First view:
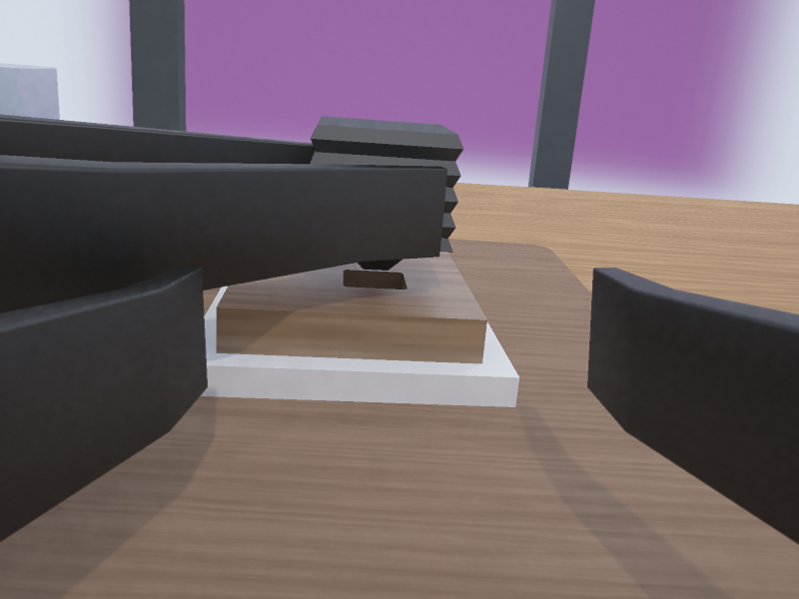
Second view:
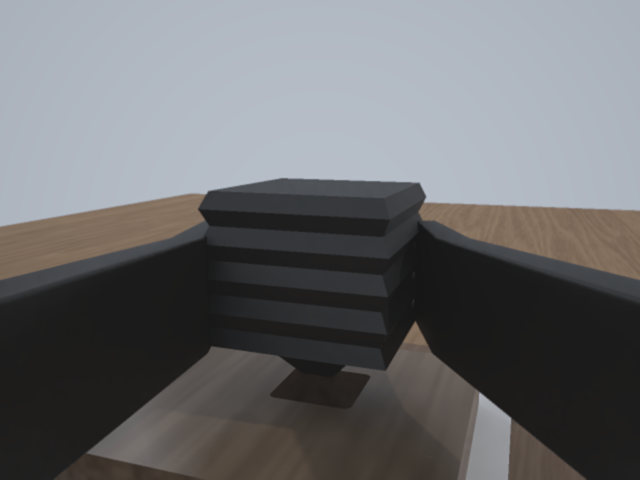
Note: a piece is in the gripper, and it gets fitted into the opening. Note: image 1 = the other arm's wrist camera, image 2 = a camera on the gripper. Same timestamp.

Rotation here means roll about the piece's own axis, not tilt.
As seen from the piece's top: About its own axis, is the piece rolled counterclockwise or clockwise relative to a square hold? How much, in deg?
clockwise, 19 degrees
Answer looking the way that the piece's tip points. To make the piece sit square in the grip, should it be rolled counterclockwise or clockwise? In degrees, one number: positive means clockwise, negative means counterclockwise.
-19
